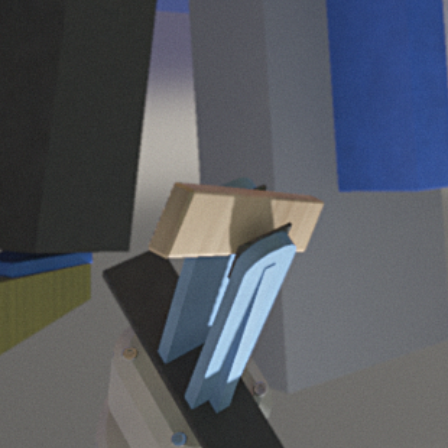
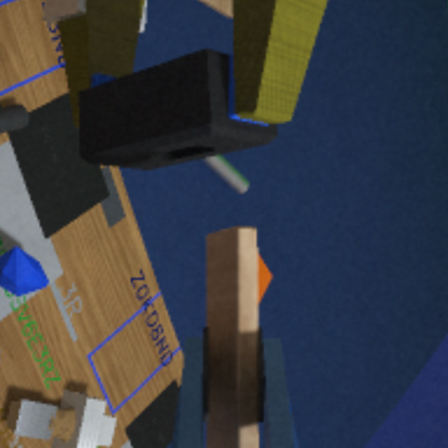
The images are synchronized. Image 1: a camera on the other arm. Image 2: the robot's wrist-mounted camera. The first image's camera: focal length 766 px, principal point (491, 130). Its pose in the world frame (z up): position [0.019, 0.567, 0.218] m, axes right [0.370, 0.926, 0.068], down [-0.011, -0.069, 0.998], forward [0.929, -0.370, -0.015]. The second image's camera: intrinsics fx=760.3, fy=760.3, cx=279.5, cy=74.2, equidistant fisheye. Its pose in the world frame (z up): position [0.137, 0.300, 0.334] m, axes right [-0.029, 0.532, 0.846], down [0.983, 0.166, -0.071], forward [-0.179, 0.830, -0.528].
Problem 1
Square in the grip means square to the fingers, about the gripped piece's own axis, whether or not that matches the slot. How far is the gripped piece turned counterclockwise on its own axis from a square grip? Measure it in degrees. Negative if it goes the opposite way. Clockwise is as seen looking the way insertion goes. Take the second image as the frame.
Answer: -29
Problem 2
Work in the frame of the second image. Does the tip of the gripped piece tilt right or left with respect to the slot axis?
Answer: Right
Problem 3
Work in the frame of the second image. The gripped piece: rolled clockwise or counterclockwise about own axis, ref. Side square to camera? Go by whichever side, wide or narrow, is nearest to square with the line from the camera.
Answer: Clockwise
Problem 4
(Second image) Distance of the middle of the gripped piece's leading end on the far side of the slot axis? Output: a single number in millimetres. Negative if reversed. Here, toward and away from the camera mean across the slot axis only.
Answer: -11.8
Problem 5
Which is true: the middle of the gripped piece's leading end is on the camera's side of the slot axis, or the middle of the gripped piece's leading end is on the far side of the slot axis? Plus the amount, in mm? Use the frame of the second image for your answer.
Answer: Camera's side, 11.8 mm
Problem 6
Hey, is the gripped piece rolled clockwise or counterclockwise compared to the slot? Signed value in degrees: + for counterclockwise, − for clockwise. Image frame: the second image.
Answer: 20
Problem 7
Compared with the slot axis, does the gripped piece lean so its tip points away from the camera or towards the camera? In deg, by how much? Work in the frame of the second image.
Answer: Away, 5°
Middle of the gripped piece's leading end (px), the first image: (169, 219)
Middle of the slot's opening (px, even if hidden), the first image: (99, 127)
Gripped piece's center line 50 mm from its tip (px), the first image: (290, 222)
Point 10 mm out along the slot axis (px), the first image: (141, 135)
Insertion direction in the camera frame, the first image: [-0.35, -0.14, -0.92]
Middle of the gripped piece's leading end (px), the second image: (231, 230)
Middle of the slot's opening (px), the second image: (180, 153)
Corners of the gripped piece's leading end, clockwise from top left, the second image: (209, 233), (238, 225), (254, 227), (224, 235)
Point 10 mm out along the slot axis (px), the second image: (182, 192)
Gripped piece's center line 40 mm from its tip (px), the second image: (231, 401)
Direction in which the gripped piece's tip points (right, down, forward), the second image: [-0.01, -0.93, 0.36]
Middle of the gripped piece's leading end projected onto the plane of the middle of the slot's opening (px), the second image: (224, 141)
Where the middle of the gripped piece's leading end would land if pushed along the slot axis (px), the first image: (82, 215)
